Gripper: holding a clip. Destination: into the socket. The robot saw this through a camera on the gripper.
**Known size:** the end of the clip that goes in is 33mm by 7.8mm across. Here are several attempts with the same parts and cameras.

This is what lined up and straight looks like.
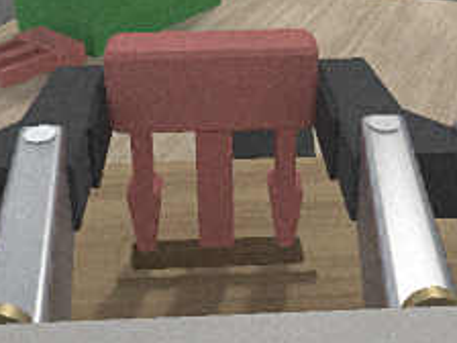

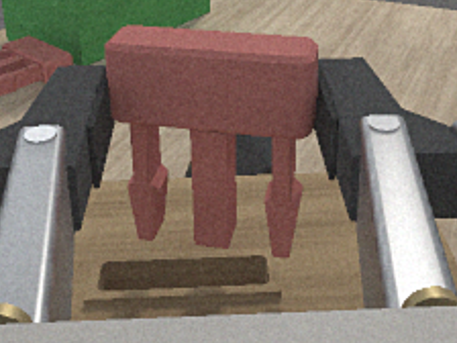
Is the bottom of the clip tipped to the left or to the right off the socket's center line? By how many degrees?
0 degrees
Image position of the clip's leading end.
(216, 236)
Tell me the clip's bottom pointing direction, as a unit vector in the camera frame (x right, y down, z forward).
[0.01, 0.93, 0.36]

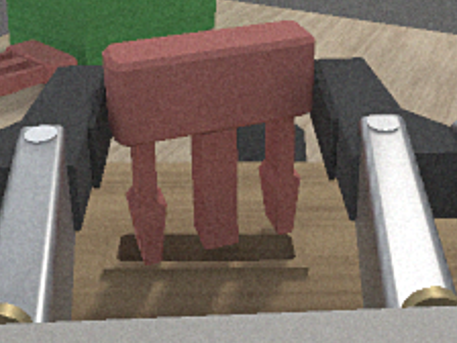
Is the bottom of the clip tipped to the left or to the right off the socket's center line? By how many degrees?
Right, 2 degrees
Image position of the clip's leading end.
(215, 236)
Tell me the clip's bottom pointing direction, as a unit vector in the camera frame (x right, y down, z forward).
[0.01, 0.93, 0.36]

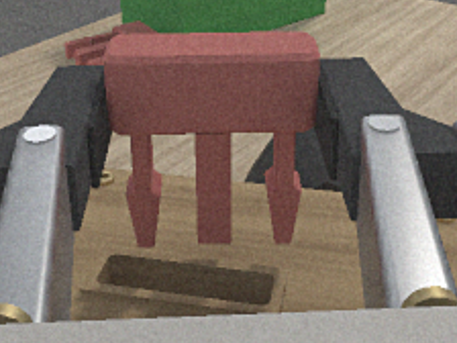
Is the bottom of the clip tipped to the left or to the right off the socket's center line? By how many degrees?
Left, 1 degree
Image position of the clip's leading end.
(214, 232)
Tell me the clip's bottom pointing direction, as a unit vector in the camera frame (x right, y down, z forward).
[0.00, 0.91, 0.41]

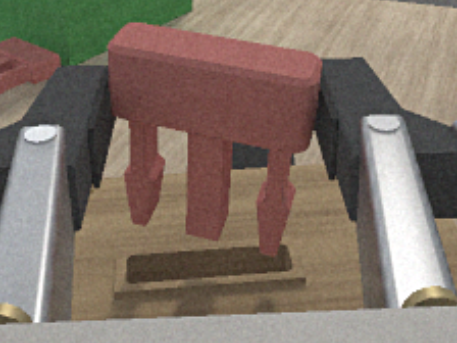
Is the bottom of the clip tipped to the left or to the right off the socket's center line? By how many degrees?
Left, 3 degrees
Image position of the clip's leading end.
(207, 225)
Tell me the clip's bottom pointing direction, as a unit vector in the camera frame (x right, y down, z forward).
[-0.05, 0.88, 0.48]

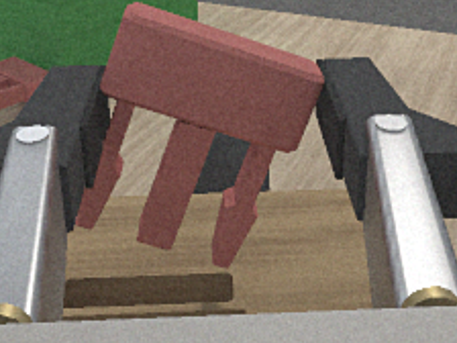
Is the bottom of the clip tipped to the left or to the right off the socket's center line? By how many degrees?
Left, 21 degrees
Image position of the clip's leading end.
(154, 236)
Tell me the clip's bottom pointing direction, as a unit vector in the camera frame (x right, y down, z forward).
[-0.34, 0.91, 0.23]

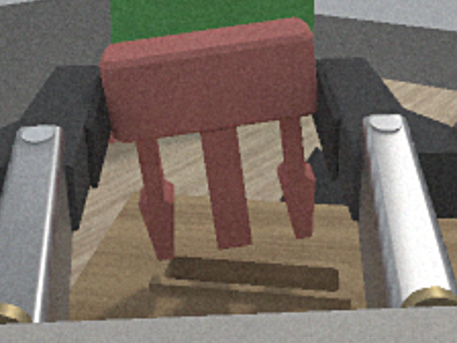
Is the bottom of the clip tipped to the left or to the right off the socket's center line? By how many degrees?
Right, 7 degrees
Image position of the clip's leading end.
(233, 236)
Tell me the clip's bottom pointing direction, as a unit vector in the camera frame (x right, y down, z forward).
[0.12, 0.94, 0.33]

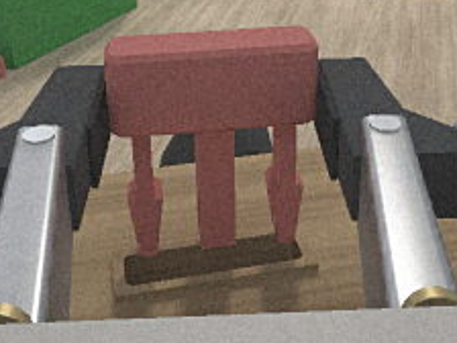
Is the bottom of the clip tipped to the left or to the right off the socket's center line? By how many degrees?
0 degrees
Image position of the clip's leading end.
(216, 236)
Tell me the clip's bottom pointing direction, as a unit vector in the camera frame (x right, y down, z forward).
[0.01, 0.93, 0.36]
